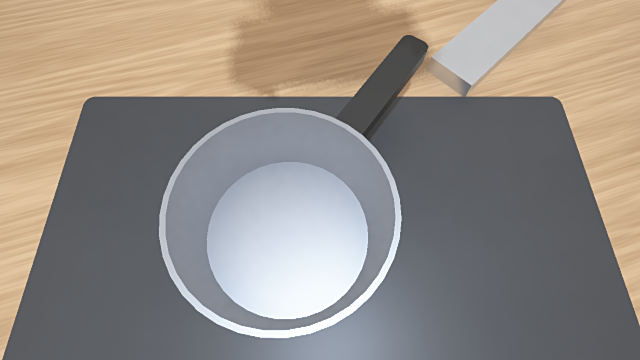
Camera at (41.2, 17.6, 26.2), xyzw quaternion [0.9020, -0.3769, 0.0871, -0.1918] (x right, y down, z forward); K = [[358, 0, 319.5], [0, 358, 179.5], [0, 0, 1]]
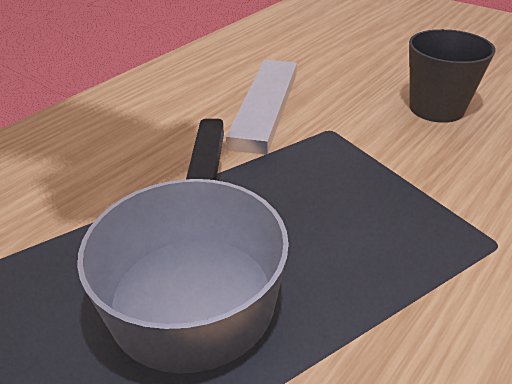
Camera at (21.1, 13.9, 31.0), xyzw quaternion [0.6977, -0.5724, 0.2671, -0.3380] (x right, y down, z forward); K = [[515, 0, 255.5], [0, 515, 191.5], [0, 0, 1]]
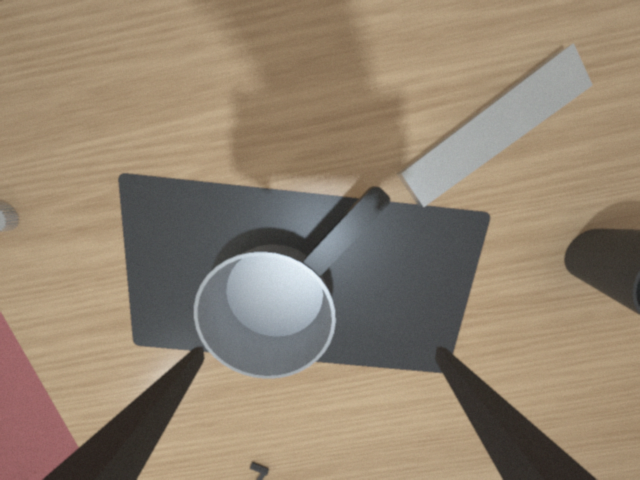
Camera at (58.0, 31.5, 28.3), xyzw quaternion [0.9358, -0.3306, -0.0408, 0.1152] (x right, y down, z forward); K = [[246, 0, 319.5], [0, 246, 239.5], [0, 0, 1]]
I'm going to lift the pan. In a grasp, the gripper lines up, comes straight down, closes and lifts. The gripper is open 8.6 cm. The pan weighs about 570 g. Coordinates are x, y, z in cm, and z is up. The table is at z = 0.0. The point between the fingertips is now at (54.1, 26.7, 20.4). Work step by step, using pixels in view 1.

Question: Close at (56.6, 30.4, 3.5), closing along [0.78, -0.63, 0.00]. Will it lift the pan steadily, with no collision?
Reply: Open fingertips: (284, 75) and (389, 66)
Their height above the table: 3.5 cm
Way in: a finger hits the pan at (395, 50).
Answer: No
